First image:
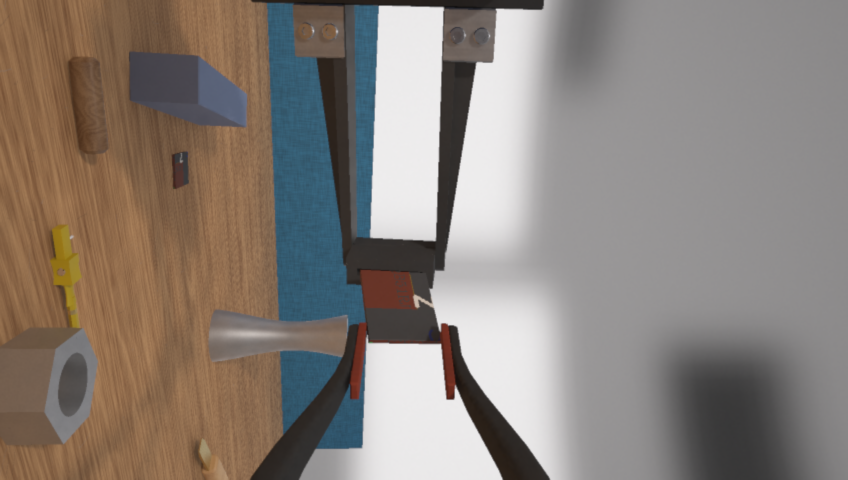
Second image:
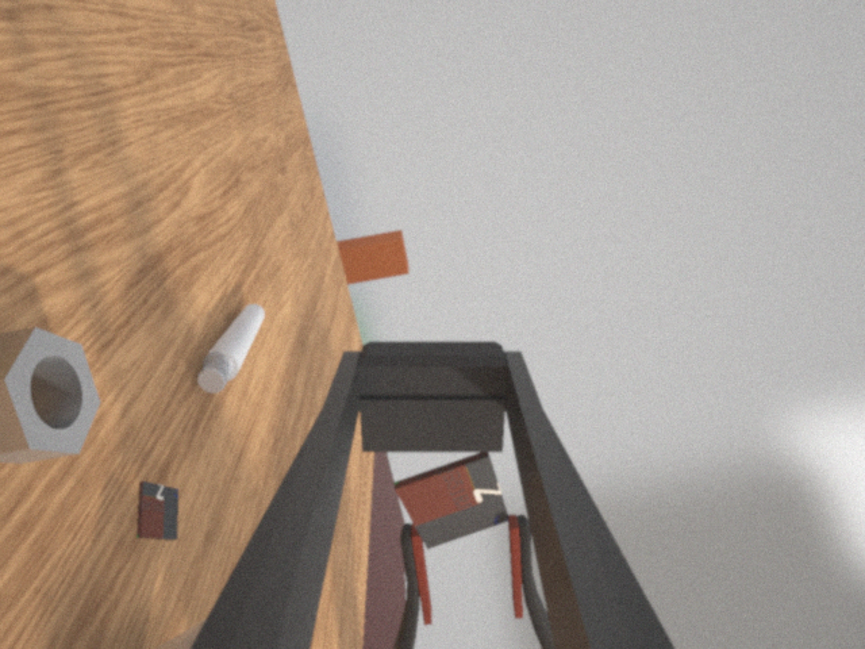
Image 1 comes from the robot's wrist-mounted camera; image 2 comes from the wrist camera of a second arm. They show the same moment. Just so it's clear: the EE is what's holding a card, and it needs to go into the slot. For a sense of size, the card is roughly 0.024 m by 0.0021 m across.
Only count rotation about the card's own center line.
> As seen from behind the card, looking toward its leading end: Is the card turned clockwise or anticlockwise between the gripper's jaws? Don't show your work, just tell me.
Clockwise
